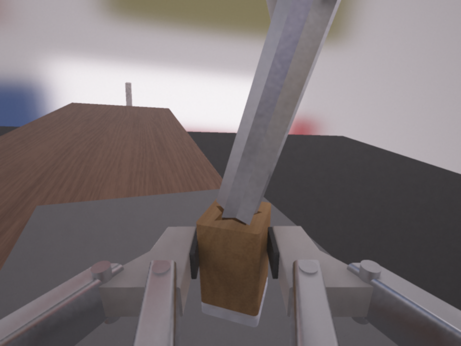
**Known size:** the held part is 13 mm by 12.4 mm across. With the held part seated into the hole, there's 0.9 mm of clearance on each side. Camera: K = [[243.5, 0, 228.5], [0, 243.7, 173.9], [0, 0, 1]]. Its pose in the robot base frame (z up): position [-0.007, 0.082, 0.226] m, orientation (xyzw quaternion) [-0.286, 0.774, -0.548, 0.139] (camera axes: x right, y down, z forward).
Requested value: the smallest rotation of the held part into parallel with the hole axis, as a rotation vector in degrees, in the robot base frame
[-6, 17, 0]
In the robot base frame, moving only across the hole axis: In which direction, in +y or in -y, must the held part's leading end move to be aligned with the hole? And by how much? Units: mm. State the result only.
-y, 6 mm
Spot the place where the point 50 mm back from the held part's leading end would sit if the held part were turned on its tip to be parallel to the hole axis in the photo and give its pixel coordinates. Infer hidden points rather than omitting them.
[235, 14]
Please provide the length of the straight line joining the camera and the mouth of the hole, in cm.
8.1 cm
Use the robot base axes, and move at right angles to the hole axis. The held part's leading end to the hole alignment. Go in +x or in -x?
+x
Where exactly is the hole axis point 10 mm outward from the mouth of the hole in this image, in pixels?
[236, 184]
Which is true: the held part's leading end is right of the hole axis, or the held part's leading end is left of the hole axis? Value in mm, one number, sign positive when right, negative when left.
0
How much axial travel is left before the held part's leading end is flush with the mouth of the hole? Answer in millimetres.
4 mm
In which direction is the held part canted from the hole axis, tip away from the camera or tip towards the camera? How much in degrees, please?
Away, 5°
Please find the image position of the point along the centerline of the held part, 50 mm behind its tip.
[303, 20]
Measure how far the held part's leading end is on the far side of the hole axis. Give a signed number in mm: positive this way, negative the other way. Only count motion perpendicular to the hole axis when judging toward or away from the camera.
-7
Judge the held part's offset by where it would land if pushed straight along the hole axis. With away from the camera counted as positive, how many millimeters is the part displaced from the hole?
-7 mm
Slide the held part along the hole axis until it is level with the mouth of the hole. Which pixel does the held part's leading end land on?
[236, 223]
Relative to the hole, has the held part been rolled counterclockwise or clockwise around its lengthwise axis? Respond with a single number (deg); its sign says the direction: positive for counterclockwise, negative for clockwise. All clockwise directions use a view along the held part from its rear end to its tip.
15
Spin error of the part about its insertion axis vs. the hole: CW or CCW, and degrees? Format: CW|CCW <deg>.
CCW 15
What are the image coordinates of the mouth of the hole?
[236, 212]
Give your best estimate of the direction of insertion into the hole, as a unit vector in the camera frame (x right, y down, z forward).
[0.01, 0.94, 0.33]
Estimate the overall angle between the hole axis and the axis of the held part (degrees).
18°
